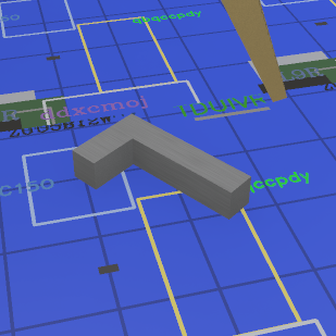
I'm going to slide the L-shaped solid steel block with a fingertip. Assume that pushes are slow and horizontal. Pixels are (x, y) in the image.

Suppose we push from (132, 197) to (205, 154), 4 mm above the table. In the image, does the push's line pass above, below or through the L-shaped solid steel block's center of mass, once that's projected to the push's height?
Below it

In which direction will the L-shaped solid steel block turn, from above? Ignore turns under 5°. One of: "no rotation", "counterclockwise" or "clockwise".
counterclockwise
